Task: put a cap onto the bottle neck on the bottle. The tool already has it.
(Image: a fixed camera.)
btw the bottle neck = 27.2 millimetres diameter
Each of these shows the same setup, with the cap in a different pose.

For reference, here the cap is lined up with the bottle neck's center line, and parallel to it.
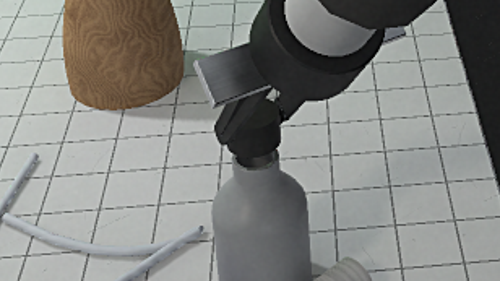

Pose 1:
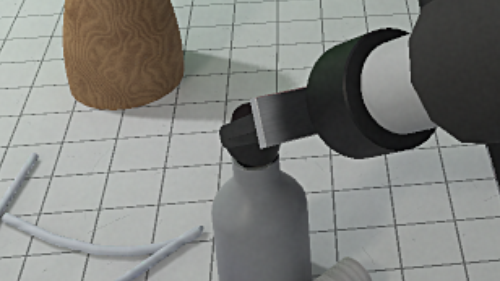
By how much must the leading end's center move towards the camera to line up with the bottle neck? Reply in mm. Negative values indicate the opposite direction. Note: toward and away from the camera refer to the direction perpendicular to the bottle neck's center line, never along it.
+2.5
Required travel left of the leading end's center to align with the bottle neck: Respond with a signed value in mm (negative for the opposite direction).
-1.3
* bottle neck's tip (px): (255, 156)

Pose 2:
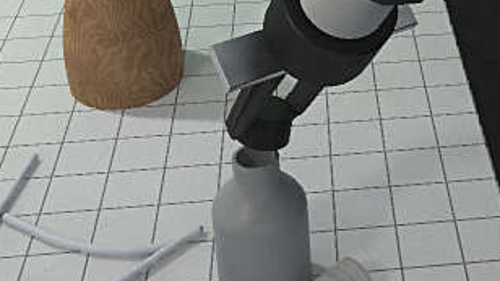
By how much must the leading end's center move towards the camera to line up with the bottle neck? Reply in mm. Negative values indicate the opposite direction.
+2.0
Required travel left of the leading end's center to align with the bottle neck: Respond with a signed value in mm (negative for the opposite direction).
+4.9
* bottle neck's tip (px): (255, 156)

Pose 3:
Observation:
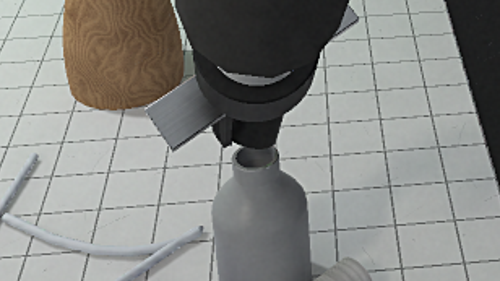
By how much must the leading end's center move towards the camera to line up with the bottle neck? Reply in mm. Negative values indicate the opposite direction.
-1.2
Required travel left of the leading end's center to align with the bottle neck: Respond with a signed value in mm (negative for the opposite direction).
-2.2
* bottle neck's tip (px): (255, 156)

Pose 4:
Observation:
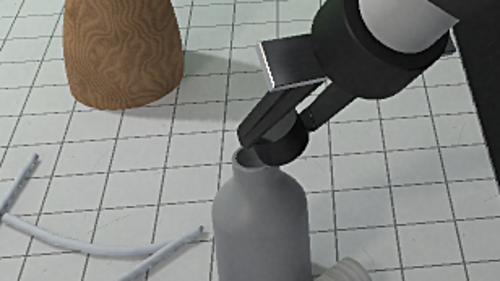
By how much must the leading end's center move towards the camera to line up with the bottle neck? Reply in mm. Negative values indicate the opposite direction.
-5.8
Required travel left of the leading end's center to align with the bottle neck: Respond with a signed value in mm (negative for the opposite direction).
+16.8
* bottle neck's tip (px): (255, 156)

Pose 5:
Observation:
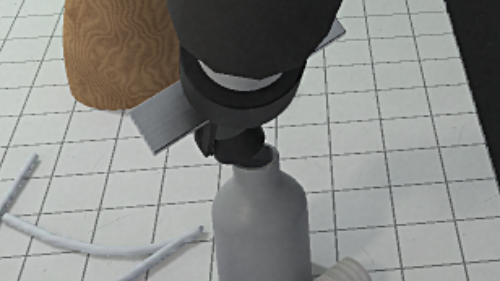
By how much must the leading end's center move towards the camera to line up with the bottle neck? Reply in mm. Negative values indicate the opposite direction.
-0.3
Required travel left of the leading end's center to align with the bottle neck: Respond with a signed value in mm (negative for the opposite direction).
-8.5
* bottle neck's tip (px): (255, 156)

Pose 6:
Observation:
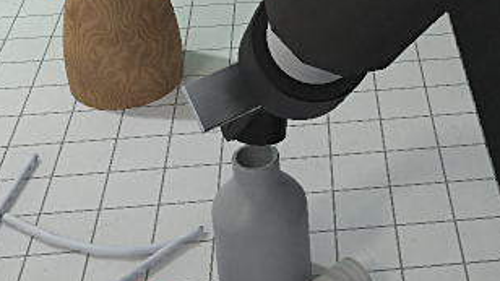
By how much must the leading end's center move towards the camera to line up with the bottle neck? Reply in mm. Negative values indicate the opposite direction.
-5.0
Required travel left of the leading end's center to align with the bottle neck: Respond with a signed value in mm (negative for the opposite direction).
+2.9
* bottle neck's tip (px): (255, 156)

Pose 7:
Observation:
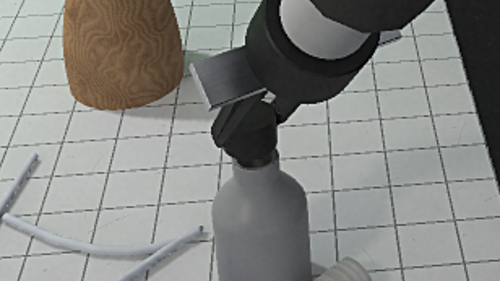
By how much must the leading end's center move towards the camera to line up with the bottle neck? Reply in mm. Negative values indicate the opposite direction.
+0.9
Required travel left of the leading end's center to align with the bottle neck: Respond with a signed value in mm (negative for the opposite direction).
-2.1
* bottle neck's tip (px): (255, 156)
